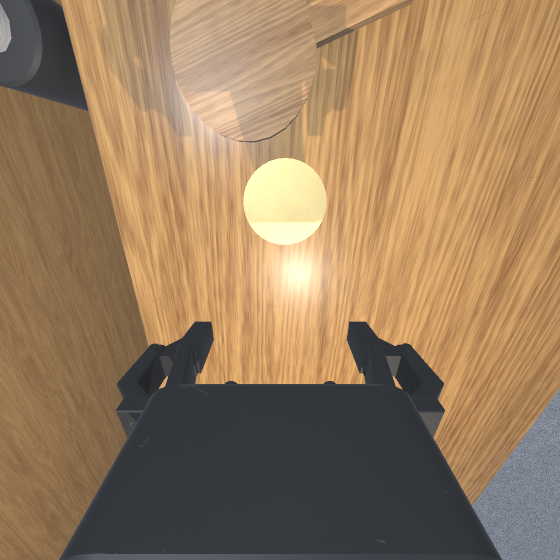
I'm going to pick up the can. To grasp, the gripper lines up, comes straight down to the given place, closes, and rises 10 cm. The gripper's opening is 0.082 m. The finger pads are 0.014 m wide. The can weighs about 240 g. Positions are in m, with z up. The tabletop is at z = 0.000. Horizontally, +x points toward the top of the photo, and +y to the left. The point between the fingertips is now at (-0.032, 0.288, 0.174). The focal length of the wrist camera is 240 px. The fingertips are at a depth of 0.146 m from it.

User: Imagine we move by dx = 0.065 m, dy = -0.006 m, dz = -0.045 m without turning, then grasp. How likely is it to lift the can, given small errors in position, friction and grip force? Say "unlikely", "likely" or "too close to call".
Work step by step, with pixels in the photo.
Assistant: Open fingertips: (227, 208) and (351, 208)
Their height above the table: 0.129 m
Way in: clear.
The fingers overlap it by 0.005 m from their tips.
Width at the pads: 0.052 m
Once gripped, the pads press on it head-on.
Weight: about 240 g
Center of mass: (283, 193), 0.003 m horizontally from the middle of where it's gripped
The pads can hold that.
Answer: likely
